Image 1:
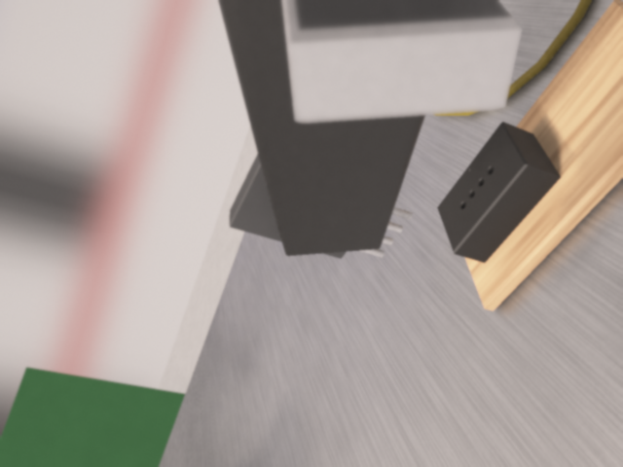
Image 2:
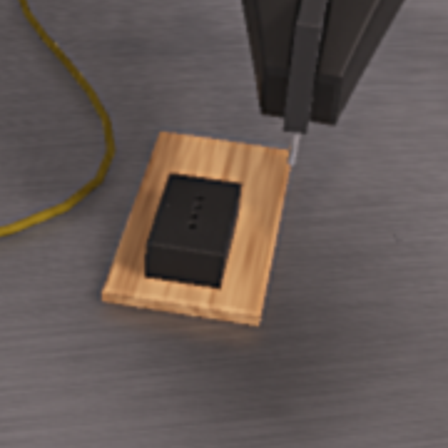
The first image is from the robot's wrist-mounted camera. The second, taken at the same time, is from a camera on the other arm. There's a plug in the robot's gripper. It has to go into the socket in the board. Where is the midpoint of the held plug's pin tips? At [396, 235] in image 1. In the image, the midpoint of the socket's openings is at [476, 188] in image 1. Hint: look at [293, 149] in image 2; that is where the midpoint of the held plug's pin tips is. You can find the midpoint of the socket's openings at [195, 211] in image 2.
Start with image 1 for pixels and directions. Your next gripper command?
Move the plug 14 mm toward the top of the picture and 13 mm away from the viewer. Then push it straight in.
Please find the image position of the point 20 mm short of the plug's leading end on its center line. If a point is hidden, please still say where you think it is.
[300, 205]
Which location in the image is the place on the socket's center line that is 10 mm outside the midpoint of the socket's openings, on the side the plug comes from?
[438, 175]
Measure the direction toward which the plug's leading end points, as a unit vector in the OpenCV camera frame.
[0.90, 0.27, 0.34]
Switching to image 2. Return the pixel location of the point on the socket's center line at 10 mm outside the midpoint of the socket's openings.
[198, 171]
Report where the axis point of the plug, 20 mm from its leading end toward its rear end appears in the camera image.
[305, 58]
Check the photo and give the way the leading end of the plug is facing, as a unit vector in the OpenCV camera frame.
[-0.07, 0.73, 0.68]
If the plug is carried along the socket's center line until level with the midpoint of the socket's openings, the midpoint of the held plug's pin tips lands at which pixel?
[281, 238]
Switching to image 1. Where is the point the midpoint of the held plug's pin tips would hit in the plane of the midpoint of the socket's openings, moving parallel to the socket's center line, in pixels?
[488, 262]
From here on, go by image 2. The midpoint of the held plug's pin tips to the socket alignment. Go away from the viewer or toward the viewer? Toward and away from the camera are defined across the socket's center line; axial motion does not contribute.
away
